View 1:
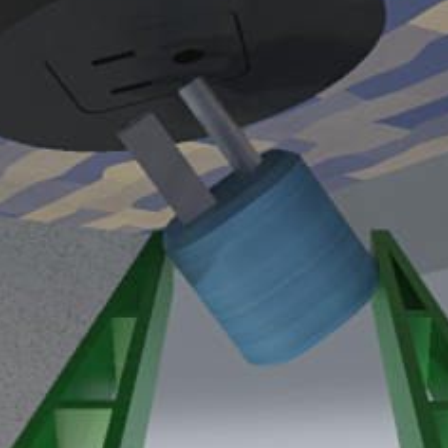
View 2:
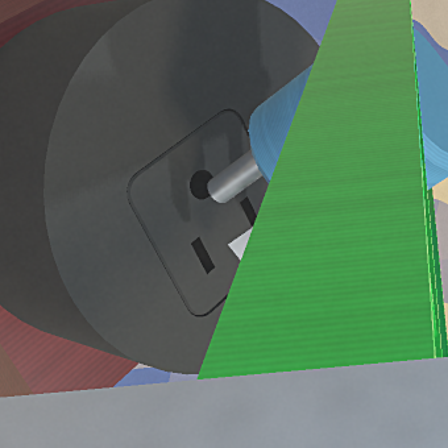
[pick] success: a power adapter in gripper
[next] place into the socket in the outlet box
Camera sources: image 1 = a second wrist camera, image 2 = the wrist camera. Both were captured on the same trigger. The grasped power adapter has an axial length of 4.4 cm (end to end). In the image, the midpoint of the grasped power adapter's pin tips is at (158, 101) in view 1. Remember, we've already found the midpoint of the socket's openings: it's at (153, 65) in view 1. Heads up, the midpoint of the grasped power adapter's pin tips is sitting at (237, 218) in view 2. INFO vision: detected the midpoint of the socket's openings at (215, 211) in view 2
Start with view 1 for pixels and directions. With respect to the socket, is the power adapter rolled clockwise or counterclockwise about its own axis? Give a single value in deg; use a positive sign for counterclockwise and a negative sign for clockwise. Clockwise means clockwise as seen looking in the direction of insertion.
-4
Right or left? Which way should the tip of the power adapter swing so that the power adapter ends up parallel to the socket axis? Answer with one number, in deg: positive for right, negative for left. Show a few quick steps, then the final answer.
Tip at (158, 101)
30 mm back along its center line: (266, 250)
If it were straight, that would be at (198, 282)
The difference has a component of 75.9 px right
At about 6.34 px/mm, that's 75.9 / 6.34 = 12.0 mm
Its rear end leans asin(12.0 / 30) = 24° that way, so its tip points left
Final answer: 24
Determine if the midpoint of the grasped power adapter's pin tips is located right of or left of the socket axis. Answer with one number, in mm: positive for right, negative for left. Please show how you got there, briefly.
Tip at (158, 101), socket at (153, 65)
Gap along the axis ≈ 6.6 mm
Pushed straight in, it lands at (149, 64)
Its miss has a component of 3.3 px left
Scale that way ≈ 6.23 px/mm
Offset = 3.3 / 6.23 = 0.5 mm
Final answer: -0.5
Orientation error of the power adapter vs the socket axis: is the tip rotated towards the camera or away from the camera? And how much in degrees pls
Towards, 25°
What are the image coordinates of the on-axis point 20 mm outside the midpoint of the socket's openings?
(179, 180)
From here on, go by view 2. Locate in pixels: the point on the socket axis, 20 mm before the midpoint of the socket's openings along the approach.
(289, 220)
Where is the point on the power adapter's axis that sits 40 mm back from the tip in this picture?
(407, 97)
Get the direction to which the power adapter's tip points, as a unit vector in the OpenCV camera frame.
[-0.74, 0.52, 0.43]
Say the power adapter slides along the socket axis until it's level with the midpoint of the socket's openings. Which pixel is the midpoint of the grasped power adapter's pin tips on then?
(214, 215)
